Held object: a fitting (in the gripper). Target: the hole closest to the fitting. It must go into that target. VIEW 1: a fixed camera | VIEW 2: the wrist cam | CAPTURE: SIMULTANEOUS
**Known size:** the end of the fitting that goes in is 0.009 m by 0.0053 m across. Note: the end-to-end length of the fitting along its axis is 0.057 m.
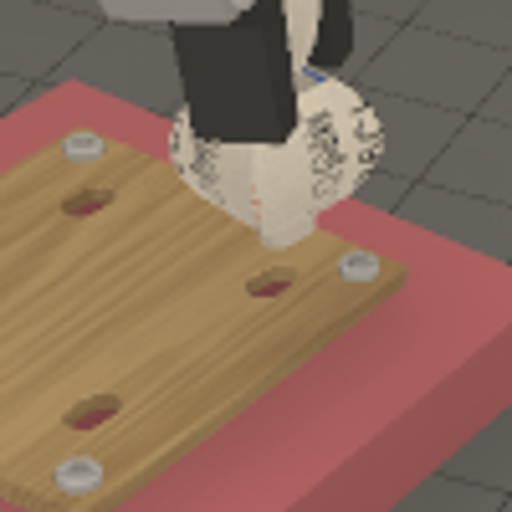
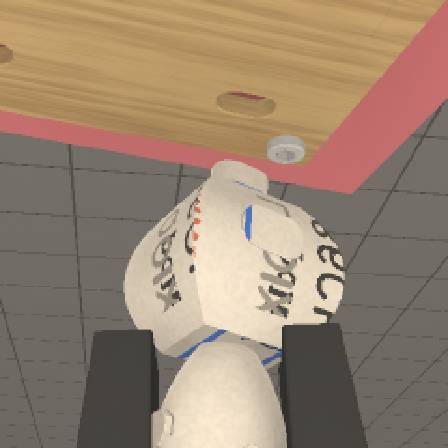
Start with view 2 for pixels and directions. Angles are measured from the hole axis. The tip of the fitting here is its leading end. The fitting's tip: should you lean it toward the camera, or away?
toward
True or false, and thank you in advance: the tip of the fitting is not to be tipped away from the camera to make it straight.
True
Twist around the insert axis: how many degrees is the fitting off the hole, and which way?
13°, clockwise
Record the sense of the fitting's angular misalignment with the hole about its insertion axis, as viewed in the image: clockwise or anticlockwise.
clockwise
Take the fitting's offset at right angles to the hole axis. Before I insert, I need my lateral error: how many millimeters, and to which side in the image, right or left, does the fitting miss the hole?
0.9 mm, left
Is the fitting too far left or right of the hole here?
left
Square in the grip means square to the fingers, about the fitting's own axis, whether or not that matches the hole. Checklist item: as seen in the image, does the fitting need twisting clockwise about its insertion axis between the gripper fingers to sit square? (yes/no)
No
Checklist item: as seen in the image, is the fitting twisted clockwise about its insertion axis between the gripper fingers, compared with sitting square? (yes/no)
Yes
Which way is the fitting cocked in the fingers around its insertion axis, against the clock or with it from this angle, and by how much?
With the clock, 32°
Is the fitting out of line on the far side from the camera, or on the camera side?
On the far side from the camera, 2.5 mm.
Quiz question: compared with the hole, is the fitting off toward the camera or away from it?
Away from it
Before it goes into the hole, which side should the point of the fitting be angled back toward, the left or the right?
It should be angled back toward the left.
